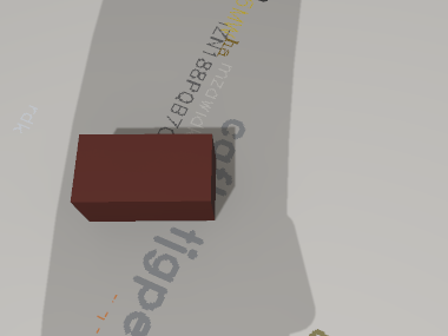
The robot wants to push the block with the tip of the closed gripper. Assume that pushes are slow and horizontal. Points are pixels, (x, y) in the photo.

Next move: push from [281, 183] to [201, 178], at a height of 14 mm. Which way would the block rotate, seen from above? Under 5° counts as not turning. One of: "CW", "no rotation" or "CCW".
no rotation
